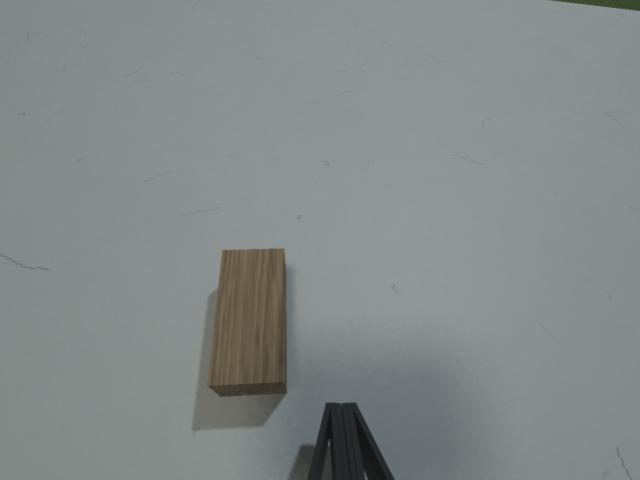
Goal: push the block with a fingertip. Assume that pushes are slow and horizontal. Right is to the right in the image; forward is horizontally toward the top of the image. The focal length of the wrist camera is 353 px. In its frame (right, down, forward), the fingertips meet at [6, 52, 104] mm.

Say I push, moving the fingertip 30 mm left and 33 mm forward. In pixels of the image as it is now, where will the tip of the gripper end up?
[248, 310]

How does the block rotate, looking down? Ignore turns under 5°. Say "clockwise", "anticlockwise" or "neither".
clockwise

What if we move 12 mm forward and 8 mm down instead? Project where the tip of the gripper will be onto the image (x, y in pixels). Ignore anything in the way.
[337, 379]

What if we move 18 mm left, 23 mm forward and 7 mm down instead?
[283, 346]

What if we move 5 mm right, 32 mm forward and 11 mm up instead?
[354, 302]
